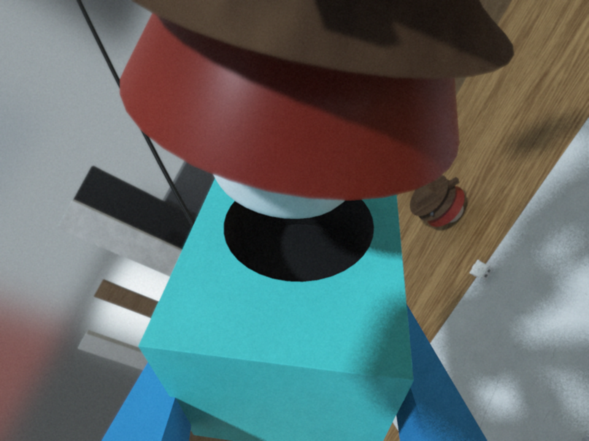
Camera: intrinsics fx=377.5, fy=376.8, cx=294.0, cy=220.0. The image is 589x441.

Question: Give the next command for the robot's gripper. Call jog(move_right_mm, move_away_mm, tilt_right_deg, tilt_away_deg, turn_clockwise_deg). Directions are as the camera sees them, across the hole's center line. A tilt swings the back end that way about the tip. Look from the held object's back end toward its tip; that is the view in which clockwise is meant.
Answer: jog(3.2, -2.8, -11, 0, 0)
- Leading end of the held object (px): x=282, y=171
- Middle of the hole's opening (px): x=298, y=221
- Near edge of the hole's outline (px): x=301, y=281
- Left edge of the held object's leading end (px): x=214, y=162
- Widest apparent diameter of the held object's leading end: 136 px
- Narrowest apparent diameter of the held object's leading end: 81 px
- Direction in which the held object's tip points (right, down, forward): [-0.17, 0.71, 0.68]
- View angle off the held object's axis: 53.8°
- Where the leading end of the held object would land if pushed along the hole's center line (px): x=284, y=212
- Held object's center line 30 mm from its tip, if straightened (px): x=276, y=14
